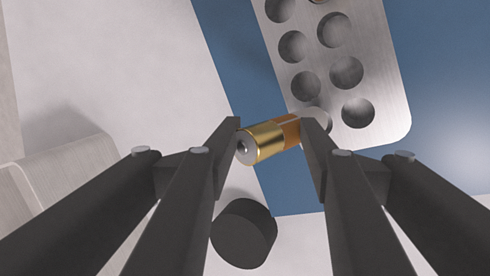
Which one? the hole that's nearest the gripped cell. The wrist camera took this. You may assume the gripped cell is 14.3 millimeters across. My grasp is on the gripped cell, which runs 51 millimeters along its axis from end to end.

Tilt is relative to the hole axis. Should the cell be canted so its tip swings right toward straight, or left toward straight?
Left
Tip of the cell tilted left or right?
Right
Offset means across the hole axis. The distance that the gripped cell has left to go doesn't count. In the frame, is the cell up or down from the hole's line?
It's up from the line in the frame.
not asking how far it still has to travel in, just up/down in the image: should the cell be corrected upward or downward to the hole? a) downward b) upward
a
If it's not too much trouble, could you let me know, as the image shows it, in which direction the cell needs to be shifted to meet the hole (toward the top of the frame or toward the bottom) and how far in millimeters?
Toward the bottom of the frame, 4.9 mm
